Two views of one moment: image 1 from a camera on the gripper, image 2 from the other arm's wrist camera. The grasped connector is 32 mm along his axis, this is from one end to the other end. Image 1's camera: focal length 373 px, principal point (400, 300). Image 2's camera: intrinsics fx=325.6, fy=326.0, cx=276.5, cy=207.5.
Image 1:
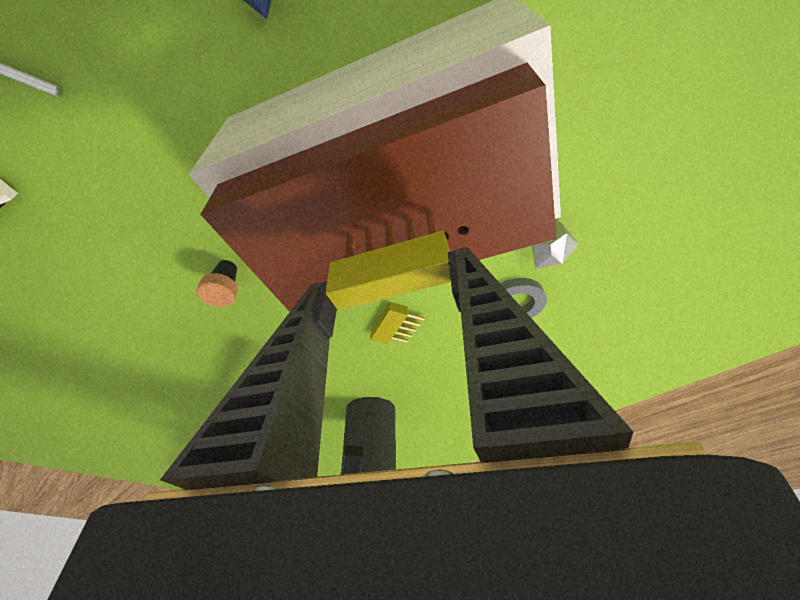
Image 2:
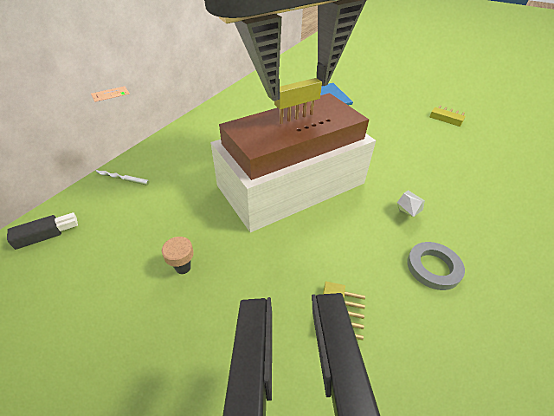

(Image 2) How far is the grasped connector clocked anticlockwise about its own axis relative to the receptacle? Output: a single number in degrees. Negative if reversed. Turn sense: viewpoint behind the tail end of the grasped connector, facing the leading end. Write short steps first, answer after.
Across its leading end, its midline runs from (279, 123) to (312, 113)
Matched to the receptacle, that would run from (280, 123) to (312, 113)
So it's rolled about 1° clockwise
Answer: -1

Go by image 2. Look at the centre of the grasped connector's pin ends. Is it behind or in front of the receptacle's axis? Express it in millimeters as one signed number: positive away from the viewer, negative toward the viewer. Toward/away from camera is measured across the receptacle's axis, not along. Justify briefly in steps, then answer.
Image 2: leading end at (296, 118), receptacle at (313, 124)
Image 1: leading end at (389, 227), receptacle at (423, 242)
Let g be the gap along the axis, d the offset away from image 2's camera, and s the offset to the right in image 2
s ≈ -15.7 mm
In image 2 it looks 4.2 mm out along the axis: 0.86 g + 0.51 d + 0.02 s = 4.2
In image 1 it looks -7.0 mm out along the axis: 0.63 g - 0.71 d + 0.31 s = -7.0
Solving: g = 2.3 mm, d = 5.0 mm
Answer: +5.0

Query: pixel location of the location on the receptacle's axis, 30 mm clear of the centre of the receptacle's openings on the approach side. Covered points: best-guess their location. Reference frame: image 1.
(429, 298)

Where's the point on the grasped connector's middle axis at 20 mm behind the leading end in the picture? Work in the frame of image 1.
(389, 263)

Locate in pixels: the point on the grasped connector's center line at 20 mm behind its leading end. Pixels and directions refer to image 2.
(298, 97)

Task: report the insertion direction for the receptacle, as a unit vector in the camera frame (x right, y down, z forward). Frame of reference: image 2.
[-0.02, 0.70, 0.71]

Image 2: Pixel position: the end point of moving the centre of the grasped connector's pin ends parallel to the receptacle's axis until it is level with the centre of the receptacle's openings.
(296, 120)

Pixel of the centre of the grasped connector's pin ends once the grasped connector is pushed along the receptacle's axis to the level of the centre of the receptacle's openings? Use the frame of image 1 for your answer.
(389, 224)

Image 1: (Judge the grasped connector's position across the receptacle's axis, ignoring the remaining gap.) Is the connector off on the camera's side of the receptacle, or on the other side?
the camera's side
